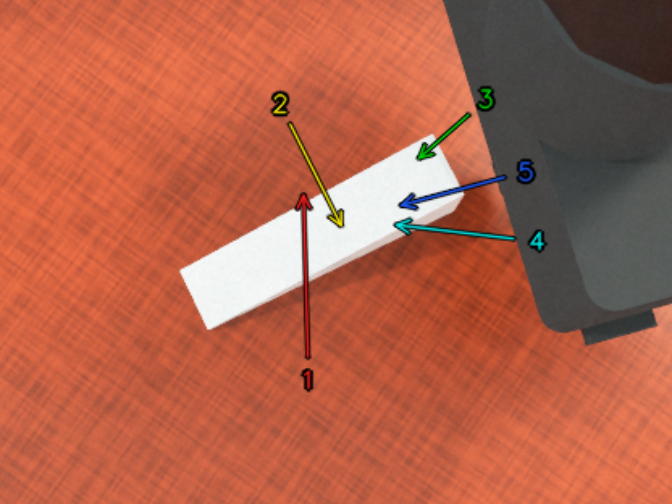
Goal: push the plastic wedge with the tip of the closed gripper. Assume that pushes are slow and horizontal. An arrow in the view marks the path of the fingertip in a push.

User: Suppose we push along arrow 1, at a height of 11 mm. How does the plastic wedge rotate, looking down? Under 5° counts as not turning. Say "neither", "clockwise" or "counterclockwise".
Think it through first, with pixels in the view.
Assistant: The push goes from (307, 357) to (303, 195).
In the view, it goes mostly up.
The center of mass is at (351, 220).
The push's line passes left of the center of mass.
Pushing up, left of the center of mass, turns it clockwise.
Answer: clockwise
